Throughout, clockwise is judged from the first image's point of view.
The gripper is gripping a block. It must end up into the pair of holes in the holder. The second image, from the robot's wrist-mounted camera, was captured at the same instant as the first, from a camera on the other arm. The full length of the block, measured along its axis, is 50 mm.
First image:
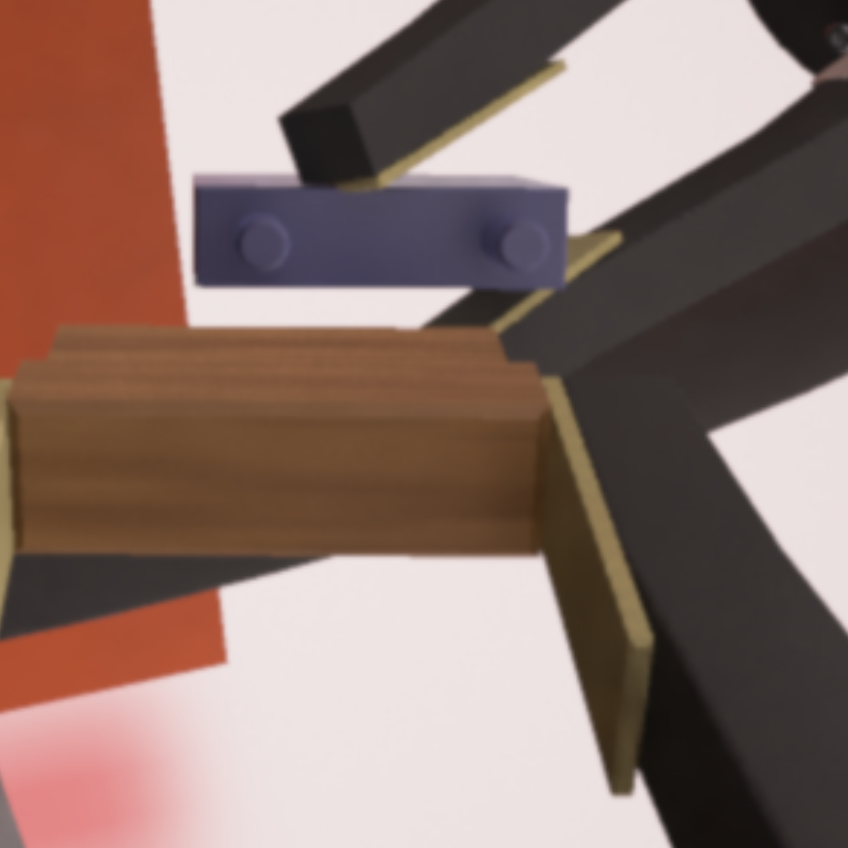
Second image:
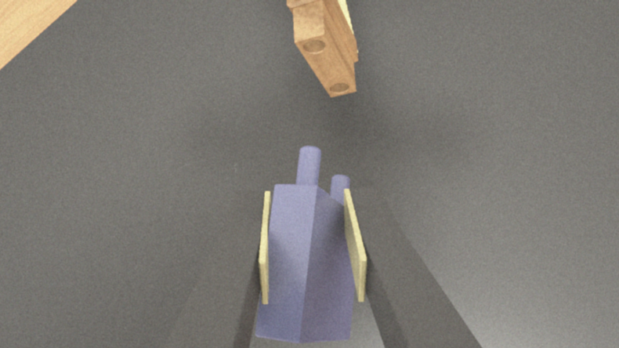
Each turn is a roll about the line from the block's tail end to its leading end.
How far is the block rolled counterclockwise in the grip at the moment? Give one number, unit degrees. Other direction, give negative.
-22

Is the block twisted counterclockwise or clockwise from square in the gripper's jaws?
Clockwise
